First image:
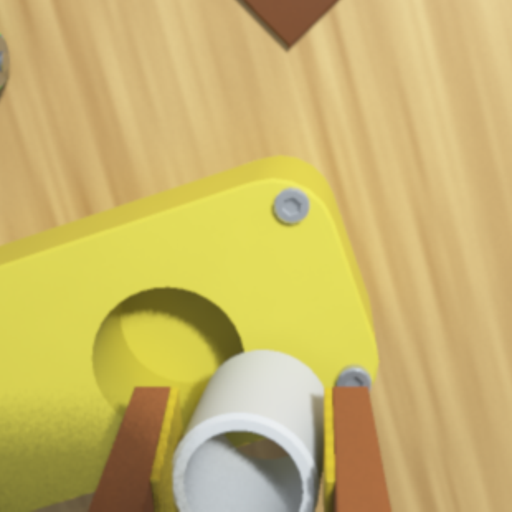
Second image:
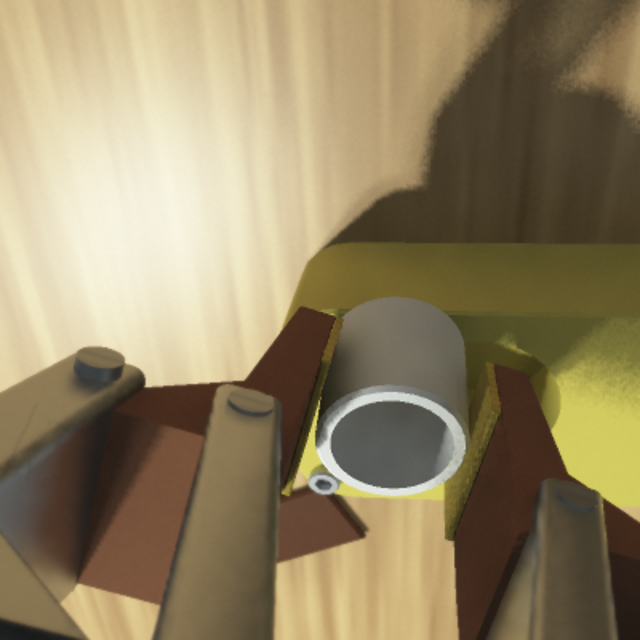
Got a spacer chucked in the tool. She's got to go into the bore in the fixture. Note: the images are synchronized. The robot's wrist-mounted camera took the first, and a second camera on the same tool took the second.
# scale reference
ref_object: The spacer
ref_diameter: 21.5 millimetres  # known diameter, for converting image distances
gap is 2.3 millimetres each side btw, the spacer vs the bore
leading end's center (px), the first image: [266, 411]
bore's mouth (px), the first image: [168, 361]
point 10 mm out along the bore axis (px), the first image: [155, 390]
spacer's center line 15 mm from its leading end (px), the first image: [249, 464]
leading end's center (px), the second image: [396, 352]
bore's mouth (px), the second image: [482, 403]
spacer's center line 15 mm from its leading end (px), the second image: [393, 419]
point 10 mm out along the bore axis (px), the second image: [480, 446]
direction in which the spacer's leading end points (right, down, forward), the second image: [0.00, -0.58, 0.82]
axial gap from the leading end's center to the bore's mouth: 2.4 mm
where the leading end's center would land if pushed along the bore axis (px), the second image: [398, 342]
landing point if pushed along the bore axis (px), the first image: [267, 404]
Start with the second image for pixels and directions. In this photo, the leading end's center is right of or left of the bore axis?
left
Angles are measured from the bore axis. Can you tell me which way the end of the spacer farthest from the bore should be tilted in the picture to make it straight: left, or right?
Left
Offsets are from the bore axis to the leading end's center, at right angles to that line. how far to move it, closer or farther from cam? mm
farther, 11.0 mm
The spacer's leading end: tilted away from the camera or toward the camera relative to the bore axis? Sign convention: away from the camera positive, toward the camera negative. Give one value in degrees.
-1
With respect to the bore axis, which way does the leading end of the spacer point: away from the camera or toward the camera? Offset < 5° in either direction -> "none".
none
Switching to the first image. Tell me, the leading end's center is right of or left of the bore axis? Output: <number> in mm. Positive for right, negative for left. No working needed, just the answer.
18.1
